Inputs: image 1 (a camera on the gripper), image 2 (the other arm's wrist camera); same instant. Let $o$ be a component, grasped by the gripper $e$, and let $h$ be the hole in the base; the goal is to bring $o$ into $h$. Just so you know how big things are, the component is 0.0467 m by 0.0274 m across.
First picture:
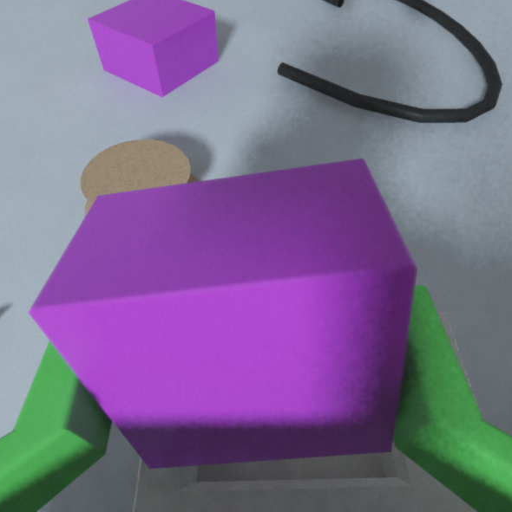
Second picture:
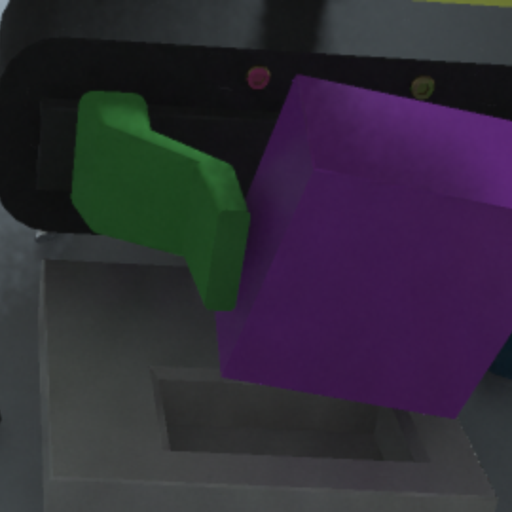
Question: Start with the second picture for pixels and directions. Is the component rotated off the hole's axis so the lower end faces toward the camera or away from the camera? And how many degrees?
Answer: Away, 11 degrees

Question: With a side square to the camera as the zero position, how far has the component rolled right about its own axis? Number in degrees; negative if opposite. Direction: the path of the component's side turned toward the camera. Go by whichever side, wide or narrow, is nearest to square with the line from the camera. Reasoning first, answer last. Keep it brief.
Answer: Across its lower end, its midline runs from [215, 328] to [442, 370]
Square to the camera, that would run from [222, 297] to [440, 403]
So it's rolled about 24° right
So: 24

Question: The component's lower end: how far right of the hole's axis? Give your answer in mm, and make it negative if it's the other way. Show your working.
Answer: Lower end at [330, 350], hole at [284, 412]
Gap along the axis ≈ 14.3 mm
Pushed straight in, it lands at [316, 413]
Its miss has a component of 32.1 px right
Scale that way ≈ 5.06 px/mm
Offset = 32.1 / 5.06 = 6.3 mm
So: 6.3

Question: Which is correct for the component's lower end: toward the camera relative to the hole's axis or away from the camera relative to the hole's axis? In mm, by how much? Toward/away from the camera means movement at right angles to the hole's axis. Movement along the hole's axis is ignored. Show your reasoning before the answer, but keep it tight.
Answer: The second picture: lower end at [330, 350], hole at [284, 412]
The first picture: lower end at [265, 396], hole at [290, 412]
Let g be the gap along the axis, d the offset away from the second picture's camera, and s the offset to the right in the second picture
s ≈ 6.3 mm
In the second picture it looks 13.3 mm out along the axis: 0.87 g + 0.5 d - 0.01 s = 13.3
In the first picture it looks 1.5 mm out along the axis: 0.26 g - 0.96 d - 0.08 s = 1.5
Solving: g = 14.3 mm, d = 1.8 mm
So: Away, 1.8 mm

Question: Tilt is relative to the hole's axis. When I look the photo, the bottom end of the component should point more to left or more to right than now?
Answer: right

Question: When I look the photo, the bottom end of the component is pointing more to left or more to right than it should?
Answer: left
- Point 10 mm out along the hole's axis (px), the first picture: [294, 400]
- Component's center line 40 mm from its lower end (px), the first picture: [229, 258]
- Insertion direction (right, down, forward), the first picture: [0.00, 0.60, 0.80]
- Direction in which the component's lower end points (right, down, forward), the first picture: [0.15, 0.76, 0.63]
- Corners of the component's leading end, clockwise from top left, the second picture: [211, 282], [431, 324], [454, 420], [220, 378]
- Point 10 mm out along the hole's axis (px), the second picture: [293, 368]
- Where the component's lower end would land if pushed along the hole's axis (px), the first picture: [264, 413]
